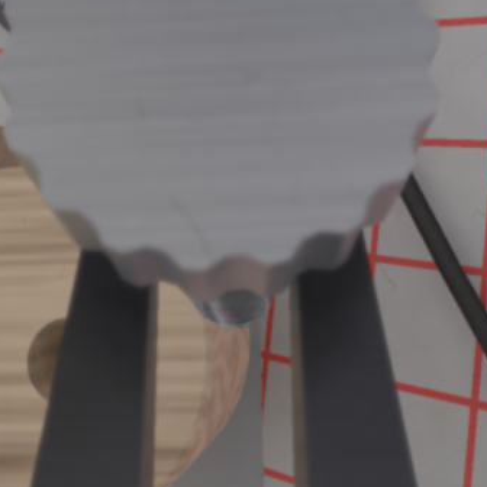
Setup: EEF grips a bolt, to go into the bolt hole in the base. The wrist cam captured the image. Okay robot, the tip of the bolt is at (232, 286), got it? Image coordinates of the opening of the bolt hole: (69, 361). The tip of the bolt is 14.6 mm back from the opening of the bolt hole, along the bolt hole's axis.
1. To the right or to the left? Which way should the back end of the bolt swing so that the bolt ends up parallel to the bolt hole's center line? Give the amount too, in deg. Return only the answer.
5.4° left
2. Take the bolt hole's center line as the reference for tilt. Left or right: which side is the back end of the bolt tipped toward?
Right
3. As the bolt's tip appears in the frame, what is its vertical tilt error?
Tip tilted down
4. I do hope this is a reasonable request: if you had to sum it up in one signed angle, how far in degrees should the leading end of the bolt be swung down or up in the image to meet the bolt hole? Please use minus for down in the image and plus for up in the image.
+10.9°
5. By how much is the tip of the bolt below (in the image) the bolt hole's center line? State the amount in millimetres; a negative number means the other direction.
-14
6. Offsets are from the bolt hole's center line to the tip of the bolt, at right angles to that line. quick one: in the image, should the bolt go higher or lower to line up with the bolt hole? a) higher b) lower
b
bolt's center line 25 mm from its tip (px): (229, 251)
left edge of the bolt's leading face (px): (192, 285)
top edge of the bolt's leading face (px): (232, 247)
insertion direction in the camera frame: [0.12, 0.18, 0.98]
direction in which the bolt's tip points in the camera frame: [0.02, 0.36, 0.93]
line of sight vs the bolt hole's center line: 16.8°
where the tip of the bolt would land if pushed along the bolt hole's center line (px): (240, 288)
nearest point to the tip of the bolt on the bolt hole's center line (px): (46, 365)
